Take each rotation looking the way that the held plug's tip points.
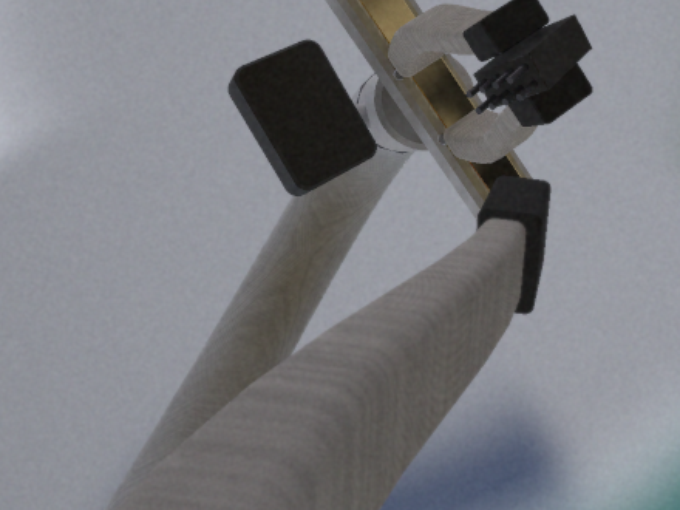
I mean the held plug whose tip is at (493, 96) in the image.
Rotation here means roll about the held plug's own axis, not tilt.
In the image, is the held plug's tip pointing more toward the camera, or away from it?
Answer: Toward
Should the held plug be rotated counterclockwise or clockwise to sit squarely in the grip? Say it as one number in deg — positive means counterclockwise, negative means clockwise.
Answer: -6
